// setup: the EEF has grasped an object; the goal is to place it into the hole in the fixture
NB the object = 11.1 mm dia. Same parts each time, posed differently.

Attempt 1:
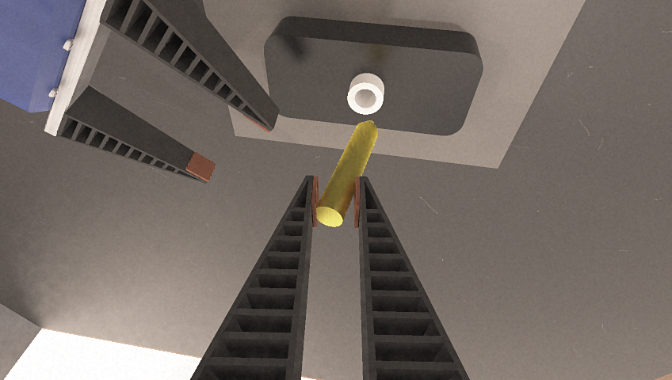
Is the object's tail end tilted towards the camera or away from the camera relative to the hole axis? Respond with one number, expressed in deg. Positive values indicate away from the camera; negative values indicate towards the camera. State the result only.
1
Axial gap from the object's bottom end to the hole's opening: 21.6 mm

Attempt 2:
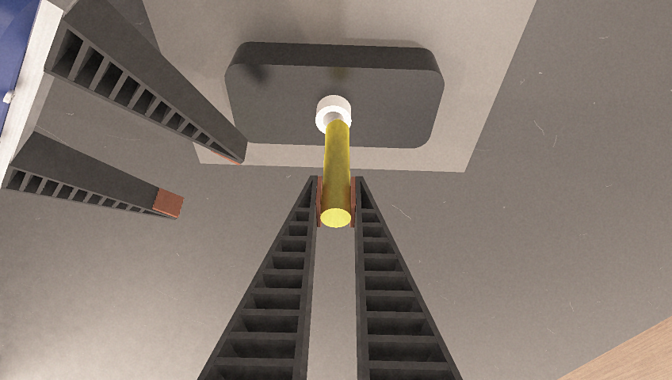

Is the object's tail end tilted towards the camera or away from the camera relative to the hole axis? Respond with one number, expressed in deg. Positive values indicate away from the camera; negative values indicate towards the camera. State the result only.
0
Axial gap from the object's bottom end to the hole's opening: 10.9 mm

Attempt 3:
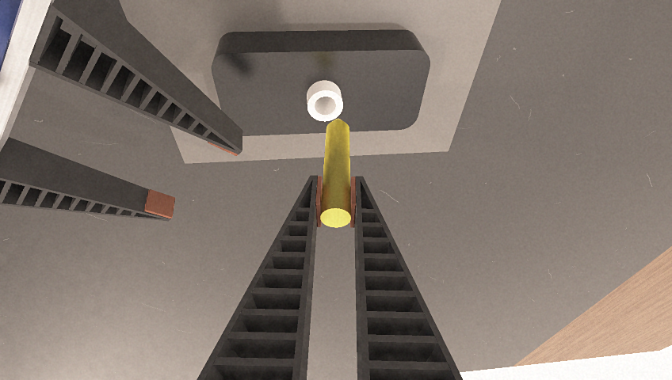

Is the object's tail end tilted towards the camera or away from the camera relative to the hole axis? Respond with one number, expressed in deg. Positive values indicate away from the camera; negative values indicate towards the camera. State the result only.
-1
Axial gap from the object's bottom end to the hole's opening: 17.7 mm

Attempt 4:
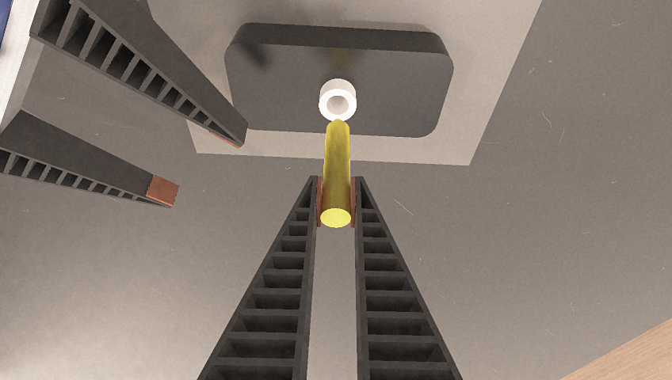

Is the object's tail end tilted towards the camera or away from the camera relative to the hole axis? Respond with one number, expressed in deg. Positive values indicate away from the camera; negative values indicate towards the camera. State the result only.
1
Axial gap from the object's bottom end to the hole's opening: 10.4 mm

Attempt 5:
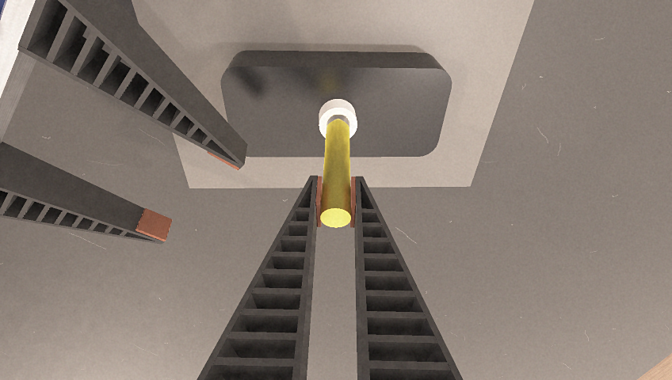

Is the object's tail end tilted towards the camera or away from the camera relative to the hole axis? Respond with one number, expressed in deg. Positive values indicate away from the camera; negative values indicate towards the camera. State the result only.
8
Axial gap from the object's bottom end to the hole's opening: 0.5 mm

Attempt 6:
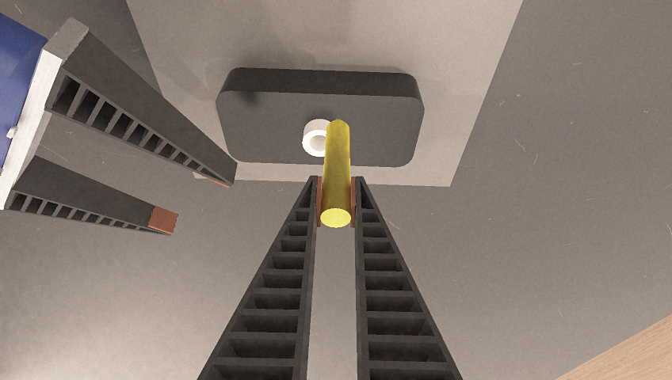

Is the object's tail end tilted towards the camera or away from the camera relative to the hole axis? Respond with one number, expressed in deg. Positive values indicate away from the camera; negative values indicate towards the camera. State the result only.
0
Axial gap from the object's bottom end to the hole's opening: 9.3 mm

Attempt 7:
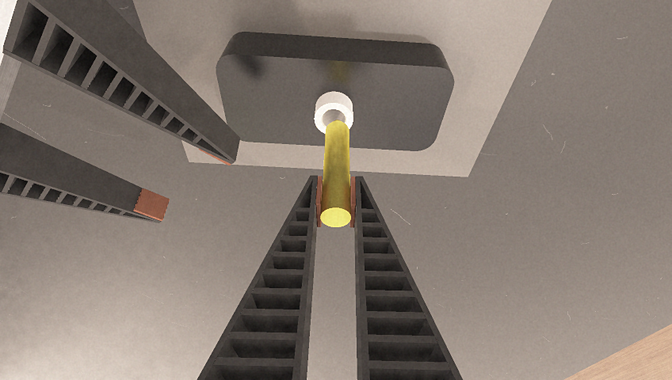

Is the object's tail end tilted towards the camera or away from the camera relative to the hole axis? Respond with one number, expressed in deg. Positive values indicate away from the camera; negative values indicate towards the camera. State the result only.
-1
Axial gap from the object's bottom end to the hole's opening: 0.2 mm
